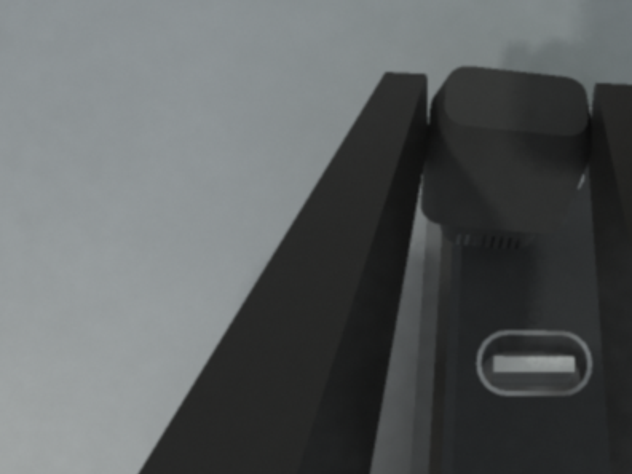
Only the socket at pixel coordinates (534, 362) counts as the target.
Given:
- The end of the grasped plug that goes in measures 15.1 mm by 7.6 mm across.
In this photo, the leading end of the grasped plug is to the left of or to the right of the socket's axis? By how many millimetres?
left, 10 mm
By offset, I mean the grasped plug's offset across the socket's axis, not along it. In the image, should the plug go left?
No
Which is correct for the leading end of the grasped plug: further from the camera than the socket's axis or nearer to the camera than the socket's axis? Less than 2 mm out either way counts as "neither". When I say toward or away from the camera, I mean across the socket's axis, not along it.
further
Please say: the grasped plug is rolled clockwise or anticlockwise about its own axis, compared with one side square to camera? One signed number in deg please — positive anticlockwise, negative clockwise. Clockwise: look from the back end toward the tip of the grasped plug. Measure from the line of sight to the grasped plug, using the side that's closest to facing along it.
9
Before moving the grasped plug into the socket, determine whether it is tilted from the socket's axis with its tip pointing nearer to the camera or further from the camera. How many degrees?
nearer, 4°
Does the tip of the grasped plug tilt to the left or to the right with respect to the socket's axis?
left
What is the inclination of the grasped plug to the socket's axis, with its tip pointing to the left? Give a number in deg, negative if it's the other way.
4
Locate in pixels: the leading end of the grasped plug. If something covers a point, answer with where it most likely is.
[487, 226]
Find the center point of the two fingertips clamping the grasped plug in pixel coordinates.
[509, 112]
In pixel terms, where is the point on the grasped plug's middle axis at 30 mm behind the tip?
[513, 117]
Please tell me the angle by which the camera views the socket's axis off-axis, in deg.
16°
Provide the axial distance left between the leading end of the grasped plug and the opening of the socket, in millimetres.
3 mm
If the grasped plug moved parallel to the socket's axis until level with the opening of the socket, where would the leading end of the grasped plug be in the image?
[487, 234]
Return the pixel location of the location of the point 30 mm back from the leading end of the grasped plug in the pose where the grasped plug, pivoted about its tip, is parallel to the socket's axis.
[496, 129]
